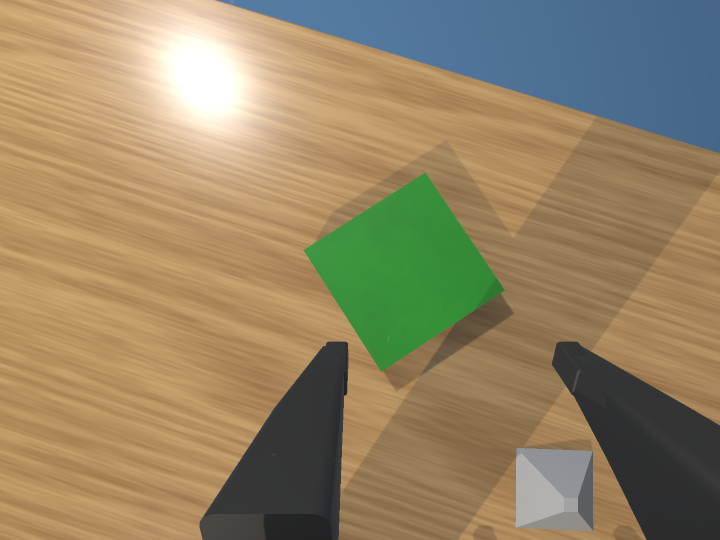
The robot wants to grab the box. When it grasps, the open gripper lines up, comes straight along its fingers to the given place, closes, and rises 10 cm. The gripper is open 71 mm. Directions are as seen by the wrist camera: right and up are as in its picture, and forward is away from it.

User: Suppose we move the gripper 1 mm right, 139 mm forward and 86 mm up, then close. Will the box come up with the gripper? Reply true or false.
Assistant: false

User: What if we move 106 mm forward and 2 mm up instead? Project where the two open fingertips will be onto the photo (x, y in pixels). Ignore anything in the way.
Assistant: (353, 314) and (471, 314)

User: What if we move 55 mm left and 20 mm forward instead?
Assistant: (209, 342) and (389, 342)

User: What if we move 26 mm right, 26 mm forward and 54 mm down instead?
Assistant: (414, 471) and (587, 471)

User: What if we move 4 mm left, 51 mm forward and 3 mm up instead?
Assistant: (343, 324) and (494, 324)

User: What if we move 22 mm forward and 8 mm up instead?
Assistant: (349, 322) and (528, 322)

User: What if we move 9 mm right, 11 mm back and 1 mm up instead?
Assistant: (374, 355) and (597, 355)

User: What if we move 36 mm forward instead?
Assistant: (350, 336) and (514, 336)
